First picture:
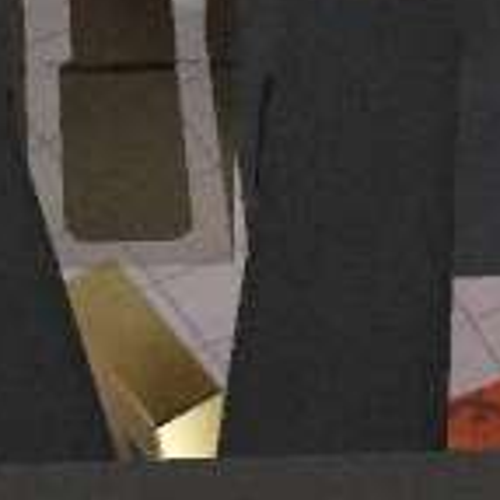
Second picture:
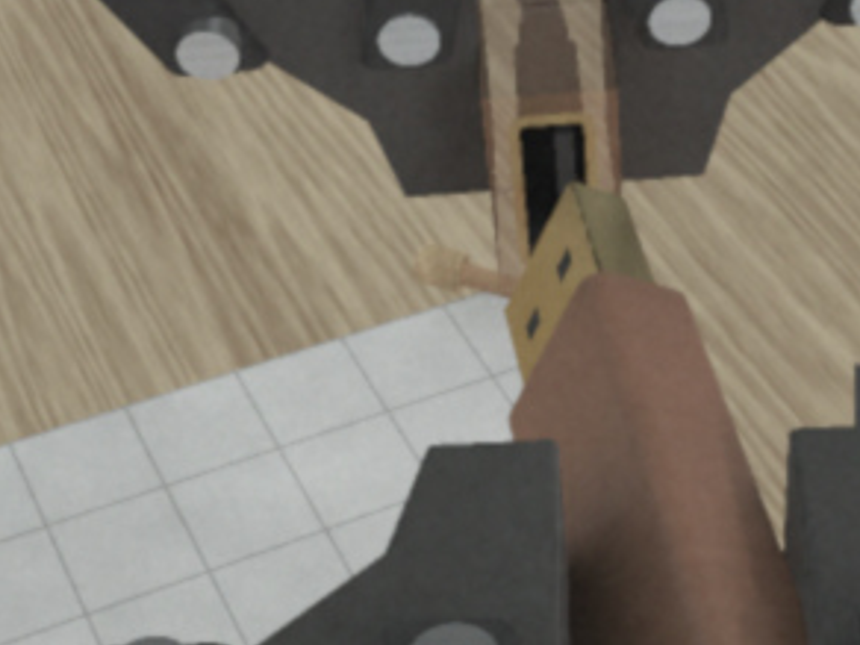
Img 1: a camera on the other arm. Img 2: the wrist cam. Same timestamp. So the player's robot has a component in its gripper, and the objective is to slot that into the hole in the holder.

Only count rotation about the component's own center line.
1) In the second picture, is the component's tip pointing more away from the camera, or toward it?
away

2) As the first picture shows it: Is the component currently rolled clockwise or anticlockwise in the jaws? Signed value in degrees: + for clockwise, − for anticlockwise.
-28

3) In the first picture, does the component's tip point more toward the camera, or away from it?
toward
